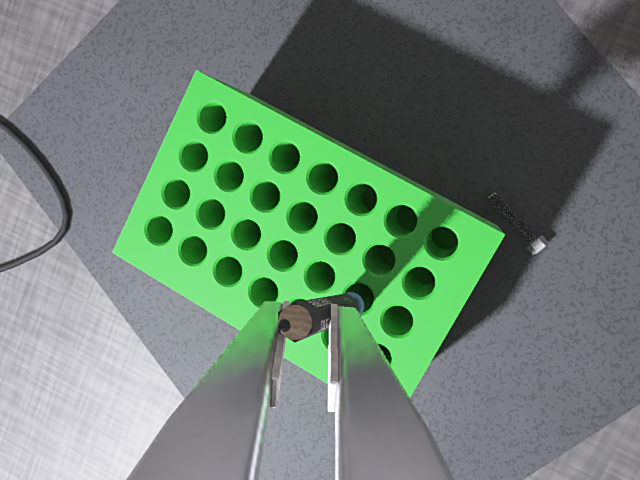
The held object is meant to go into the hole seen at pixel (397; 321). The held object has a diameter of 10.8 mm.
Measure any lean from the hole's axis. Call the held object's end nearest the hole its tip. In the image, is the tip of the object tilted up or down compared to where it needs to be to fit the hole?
down
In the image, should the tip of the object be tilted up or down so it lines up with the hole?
up
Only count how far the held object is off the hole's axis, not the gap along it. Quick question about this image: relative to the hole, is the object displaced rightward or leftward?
It's displaced leftward.
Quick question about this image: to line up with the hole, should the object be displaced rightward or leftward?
It should be displaced rightward.
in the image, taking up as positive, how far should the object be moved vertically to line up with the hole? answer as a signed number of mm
-6 mm
